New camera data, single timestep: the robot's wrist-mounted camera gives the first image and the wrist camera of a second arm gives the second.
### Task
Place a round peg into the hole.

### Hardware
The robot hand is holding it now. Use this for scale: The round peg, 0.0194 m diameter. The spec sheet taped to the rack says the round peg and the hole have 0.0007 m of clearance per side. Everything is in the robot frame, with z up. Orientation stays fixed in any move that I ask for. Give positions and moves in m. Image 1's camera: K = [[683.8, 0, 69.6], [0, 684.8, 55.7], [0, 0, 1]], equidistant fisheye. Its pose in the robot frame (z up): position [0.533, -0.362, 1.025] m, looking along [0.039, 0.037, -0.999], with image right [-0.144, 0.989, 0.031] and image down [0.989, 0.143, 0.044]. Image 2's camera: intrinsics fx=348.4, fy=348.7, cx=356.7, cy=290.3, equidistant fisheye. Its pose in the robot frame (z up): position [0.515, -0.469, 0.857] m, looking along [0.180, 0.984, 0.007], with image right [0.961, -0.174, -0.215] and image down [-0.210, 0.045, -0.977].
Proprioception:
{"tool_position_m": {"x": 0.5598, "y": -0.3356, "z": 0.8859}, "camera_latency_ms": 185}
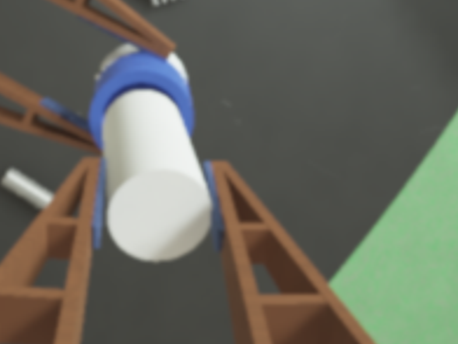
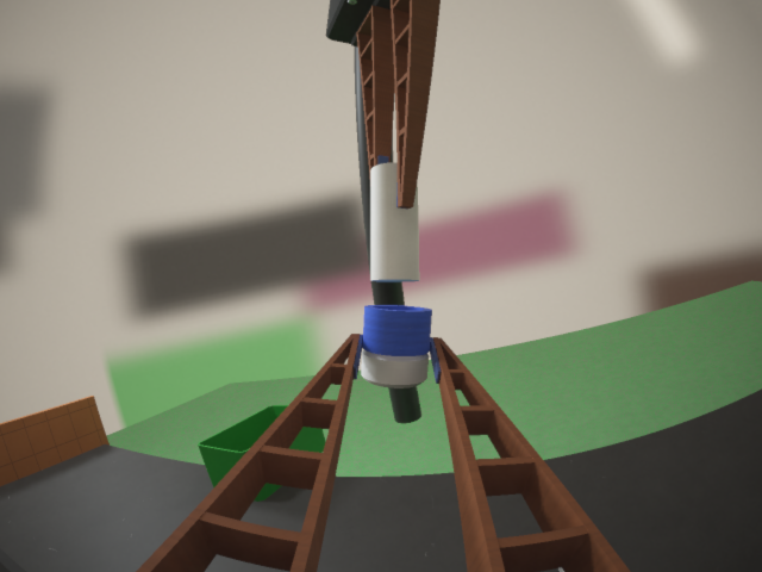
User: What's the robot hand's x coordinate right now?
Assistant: 0.5598
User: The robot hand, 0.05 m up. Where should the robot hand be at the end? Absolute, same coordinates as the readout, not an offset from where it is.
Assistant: {"x": 0.5598, "y": -0.3356, "z": 0.9359}
